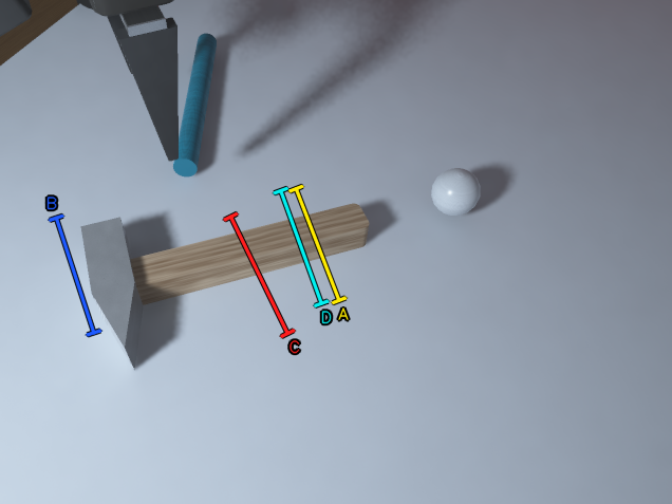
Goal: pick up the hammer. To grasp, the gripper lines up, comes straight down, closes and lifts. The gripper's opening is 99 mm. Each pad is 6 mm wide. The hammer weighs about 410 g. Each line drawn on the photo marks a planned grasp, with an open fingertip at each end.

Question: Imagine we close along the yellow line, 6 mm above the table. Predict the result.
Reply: It swings in the fingers, since they grip too far from its center of mass.
